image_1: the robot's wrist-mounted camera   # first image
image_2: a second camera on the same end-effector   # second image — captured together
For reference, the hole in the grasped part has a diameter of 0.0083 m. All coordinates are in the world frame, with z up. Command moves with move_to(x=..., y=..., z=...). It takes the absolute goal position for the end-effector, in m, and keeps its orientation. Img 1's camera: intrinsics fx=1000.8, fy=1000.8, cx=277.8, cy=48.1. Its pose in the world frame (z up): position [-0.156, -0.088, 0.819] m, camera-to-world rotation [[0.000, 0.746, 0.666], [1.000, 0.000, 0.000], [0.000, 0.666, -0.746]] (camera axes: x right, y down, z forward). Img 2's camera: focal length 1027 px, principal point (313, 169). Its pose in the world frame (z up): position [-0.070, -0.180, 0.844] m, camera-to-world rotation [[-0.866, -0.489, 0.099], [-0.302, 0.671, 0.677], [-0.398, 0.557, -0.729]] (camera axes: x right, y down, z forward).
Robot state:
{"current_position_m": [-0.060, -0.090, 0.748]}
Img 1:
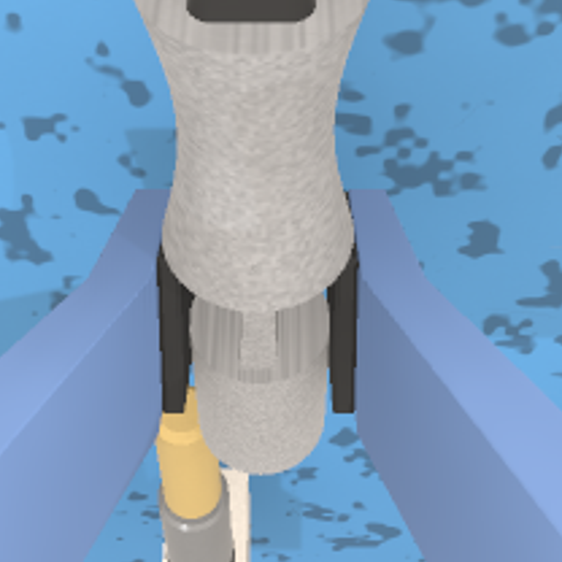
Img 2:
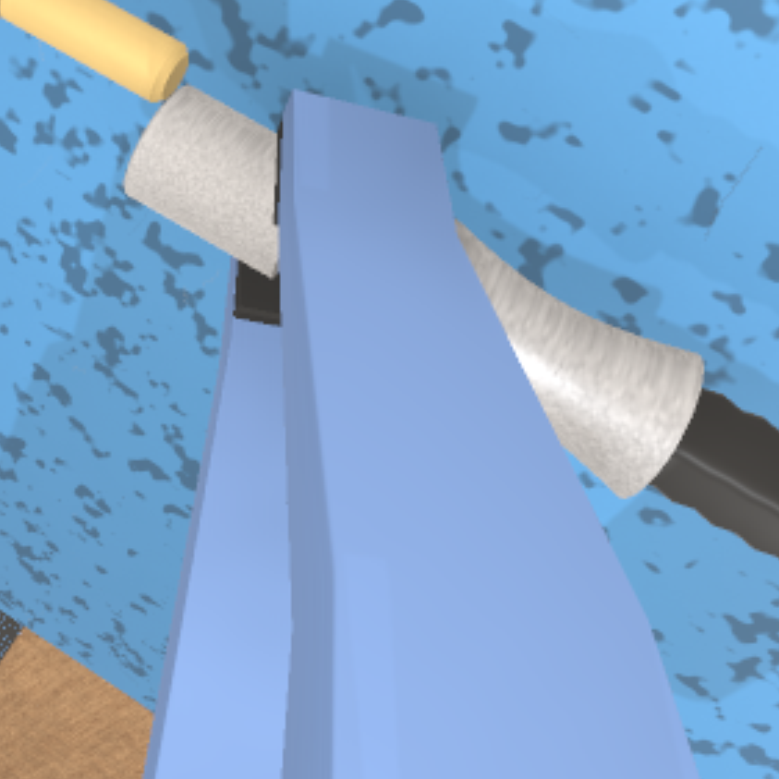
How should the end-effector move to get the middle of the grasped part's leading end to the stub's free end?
move_to(x=-0.060, y=-0.100, z=0.747)
